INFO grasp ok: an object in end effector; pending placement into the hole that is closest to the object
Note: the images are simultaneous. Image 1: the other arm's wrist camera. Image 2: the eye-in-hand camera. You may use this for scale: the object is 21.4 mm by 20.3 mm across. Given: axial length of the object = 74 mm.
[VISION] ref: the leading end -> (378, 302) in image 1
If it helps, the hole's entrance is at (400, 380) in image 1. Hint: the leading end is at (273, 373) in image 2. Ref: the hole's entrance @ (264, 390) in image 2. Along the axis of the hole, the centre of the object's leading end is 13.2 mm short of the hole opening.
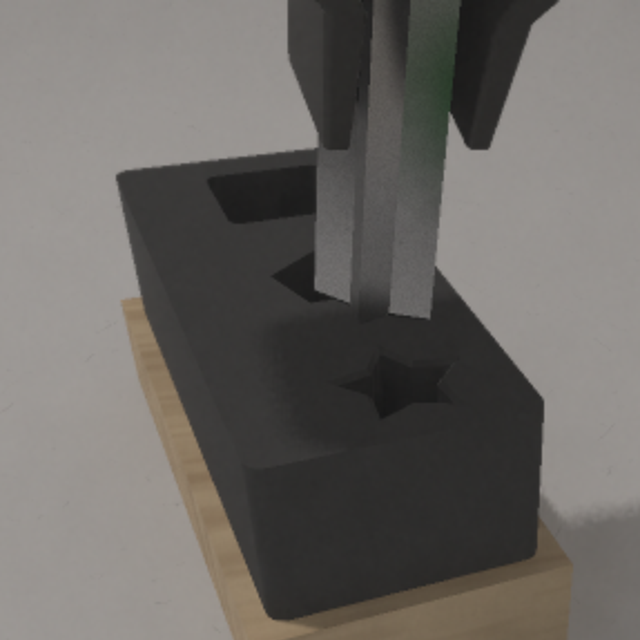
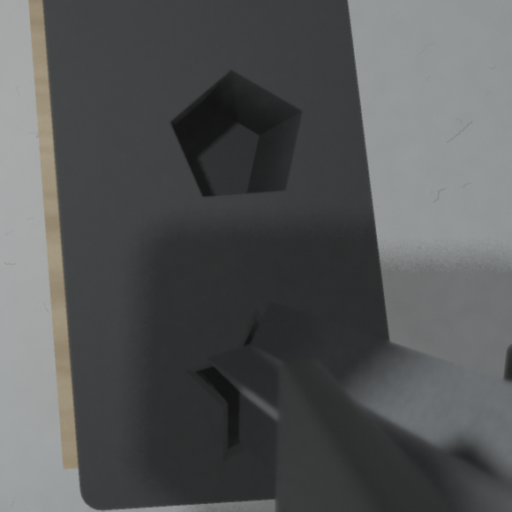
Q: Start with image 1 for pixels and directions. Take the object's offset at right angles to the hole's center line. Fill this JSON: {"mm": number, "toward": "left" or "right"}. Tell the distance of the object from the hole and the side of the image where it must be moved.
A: {"mm": 3.4, "toward": "right"}

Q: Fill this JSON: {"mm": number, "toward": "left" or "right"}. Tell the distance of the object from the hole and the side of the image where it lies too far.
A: {"mm": 3.4, "toward": "left"}

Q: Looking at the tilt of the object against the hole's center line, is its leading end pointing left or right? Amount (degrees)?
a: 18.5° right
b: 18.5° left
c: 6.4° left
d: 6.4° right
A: c

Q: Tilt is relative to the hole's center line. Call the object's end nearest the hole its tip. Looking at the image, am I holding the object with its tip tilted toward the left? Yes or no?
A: Yes

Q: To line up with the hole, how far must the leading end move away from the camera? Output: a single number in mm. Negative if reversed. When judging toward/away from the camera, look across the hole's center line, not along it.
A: -5.0

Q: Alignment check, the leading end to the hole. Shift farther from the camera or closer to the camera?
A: closer
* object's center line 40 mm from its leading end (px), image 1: (392, 66)
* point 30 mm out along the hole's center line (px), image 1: (393, 223)
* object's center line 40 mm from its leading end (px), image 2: (443, 477)
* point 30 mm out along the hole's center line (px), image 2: (329, 446)
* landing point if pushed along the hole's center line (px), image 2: (251, 357)
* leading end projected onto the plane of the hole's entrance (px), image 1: (381, 367)

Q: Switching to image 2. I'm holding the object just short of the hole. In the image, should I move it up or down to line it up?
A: down

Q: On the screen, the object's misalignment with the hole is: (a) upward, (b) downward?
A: (a) upward

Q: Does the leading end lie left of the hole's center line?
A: yes

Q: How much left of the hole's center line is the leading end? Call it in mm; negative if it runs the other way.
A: 2.2
